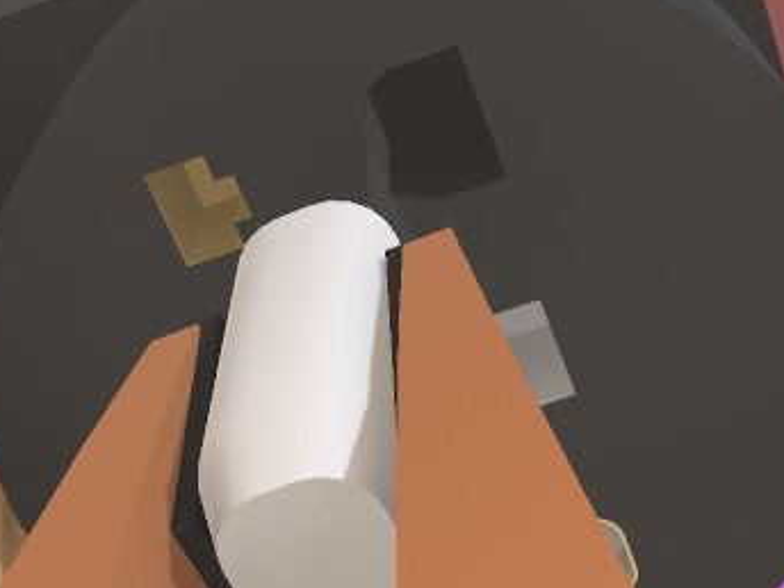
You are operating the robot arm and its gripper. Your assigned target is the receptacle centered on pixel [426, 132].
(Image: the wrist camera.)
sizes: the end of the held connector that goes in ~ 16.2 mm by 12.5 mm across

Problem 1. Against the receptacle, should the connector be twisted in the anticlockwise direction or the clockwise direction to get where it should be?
clockwise
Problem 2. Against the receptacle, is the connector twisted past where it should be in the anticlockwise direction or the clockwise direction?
anticlockwise
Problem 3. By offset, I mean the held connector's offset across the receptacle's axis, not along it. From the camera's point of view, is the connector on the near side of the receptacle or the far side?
The far side.
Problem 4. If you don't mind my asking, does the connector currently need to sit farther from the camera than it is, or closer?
closer
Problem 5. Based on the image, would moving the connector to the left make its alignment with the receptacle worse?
Yes
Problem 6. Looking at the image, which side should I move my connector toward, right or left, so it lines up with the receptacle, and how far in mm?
Right, 9 mm
